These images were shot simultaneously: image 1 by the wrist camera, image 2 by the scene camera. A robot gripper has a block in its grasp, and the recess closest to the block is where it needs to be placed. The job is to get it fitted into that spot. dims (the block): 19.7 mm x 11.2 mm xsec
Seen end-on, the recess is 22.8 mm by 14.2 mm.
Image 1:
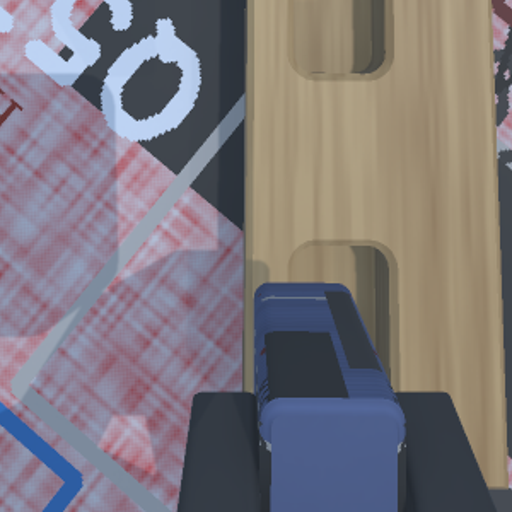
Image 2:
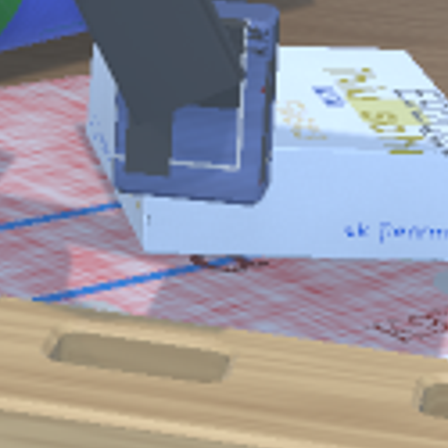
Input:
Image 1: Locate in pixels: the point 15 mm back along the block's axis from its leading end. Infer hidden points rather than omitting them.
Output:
(318, 456)

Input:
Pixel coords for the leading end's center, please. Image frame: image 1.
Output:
(302, 368)

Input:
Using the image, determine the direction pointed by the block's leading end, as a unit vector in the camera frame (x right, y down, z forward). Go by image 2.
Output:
[-0.04, 0.97, 0.22]

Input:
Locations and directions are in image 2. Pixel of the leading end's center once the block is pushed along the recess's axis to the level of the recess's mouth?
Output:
(178, 333)

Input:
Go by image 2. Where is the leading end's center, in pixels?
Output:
(191, 189)

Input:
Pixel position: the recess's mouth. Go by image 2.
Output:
(140, 351)

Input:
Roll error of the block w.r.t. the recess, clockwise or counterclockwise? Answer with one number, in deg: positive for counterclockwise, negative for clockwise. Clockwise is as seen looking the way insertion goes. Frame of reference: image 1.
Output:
0.0

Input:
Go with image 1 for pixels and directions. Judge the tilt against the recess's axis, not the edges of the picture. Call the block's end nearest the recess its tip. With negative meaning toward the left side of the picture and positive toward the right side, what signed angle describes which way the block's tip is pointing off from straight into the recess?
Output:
+1.9°

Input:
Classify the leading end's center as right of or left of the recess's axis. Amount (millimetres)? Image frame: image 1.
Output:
Left, 6.7 mm

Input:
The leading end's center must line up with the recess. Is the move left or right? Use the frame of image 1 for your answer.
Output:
Right

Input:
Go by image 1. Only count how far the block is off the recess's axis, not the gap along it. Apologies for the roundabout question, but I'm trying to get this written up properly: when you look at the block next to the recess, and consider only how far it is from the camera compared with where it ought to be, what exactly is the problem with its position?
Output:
It's too close to the camera

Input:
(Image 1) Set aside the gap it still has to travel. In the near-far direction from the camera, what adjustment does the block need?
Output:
Move it farther from the camera.

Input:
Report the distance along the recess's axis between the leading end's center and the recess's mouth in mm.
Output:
20.1 mm

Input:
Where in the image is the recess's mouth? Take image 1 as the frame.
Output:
(343, 328)

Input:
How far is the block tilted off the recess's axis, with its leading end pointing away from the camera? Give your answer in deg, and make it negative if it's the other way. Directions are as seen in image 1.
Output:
-1.6

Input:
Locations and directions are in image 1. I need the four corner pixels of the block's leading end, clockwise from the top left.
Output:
(261, 286), (343, 287), (343, 452), (259, 451)

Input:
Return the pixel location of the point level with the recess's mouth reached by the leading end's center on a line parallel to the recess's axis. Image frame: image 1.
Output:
(285, 302)

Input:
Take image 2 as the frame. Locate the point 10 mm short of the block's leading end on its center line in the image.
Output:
(195, 116)

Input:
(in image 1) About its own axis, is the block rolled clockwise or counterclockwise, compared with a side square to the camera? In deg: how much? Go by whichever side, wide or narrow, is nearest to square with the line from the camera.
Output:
Clockwise, 11.1°
